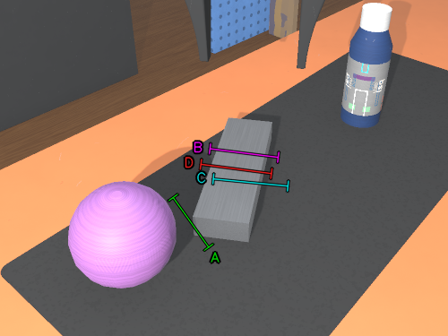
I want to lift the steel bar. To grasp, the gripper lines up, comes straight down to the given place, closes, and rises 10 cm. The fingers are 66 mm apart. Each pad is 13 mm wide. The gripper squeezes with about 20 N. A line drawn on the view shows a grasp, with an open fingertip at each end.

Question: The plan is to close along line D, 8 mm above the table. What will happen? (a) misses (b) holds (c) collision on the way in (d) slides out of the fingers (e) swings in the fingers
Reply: b
